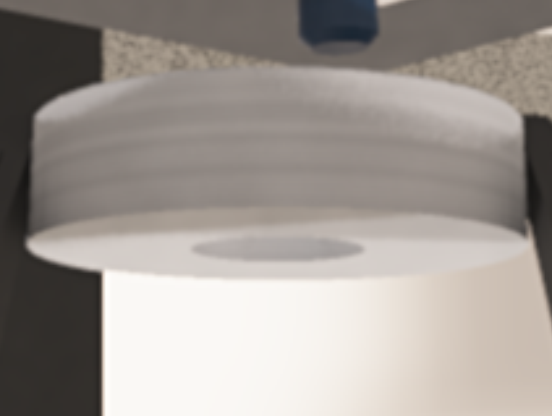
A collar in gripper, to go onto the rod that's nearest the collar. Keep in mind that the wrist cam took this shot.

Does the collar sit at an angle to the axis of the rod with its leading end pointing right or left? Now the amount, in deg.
2 degrees right
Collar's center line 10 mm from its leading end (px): (278, 222)
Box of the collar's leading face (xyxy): [34, 65, 521, 173]
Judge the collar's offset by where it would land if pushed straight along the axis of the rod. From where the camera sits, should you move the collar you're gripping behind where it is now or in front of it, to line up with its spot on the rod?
In front
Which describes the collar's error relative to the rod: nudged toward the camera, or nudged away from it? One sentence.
It's nudged away from the camera.
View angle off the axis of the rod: 76 degrees
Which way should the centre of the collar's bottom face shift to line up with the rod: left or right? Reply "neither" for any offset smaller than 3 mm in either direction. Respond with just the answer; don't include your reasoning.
Right
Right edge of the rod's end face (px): (368, 47)
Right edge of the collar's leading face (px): (520, 125)
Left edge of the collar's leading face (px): (38, 129)
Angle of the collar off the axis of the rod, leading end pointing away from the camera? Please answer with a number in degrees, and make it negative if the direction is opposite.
+1
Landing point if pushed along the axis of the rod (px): (275, 57)
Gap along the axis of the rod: 7.6 mm
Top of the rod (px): (339, 48)
